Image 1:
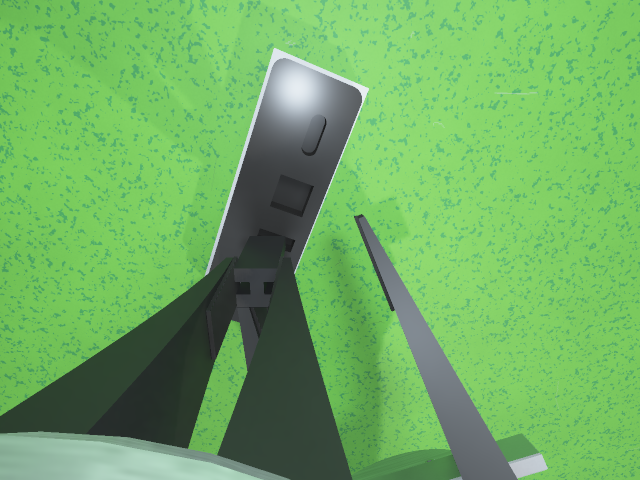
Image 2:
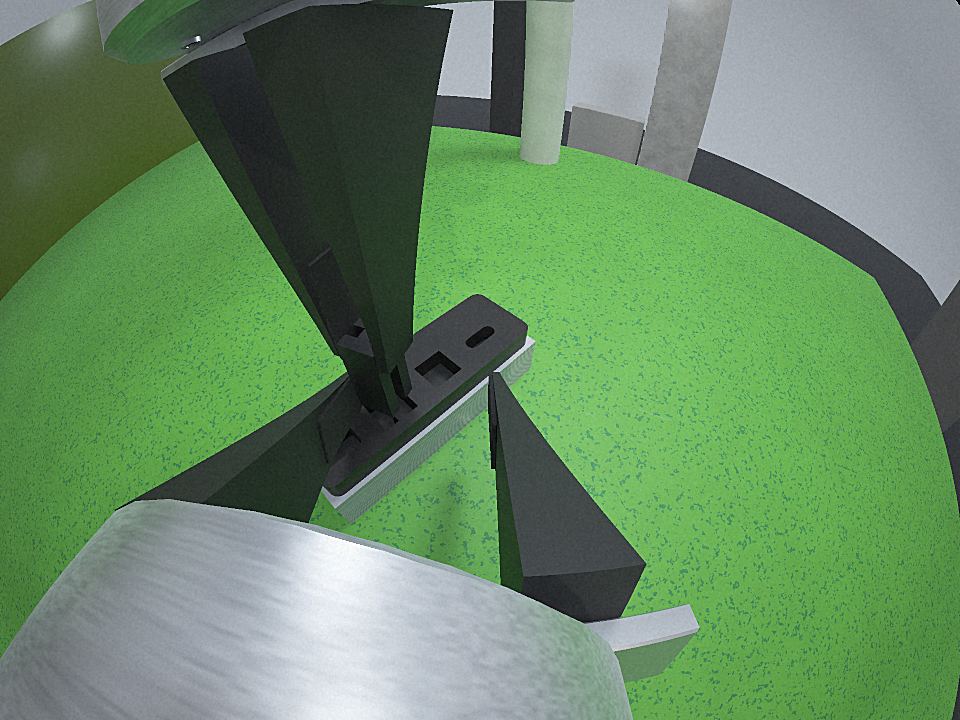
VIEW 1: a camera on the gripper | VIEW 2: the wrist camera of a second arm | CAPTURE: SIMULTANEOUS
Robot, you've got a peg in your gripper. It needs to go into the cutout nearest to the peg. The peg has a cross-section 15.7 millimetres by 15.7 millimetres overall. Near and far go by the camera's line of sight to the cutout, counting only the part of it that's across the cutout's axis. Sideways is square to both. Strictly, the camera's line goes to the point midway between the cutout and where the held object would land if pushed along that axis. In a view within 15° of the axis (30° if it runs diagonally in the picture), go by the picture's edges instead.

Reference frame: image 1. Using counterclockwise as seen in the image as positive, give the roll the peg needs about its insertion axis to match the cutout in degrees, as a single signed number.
-21

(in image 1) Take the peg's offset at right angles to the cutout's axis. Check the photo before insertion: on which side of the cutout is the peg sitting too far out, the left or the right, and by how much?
The left, 1.4 mm

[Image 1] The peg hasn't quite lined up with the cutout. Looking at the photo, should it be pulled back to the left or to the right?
It should be pulled back to the right.

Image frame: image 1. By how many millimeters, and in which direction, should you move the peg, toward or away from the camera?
0.7 mm away from the camera

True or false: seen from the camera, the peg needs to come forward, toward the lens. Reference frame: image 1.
False

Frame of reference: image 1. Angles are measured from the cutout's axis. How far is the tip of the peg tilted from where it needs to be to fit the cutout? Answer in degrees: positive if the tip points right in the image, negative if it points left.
+3°

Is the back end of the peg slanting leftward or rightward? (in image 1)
It slants leftward.
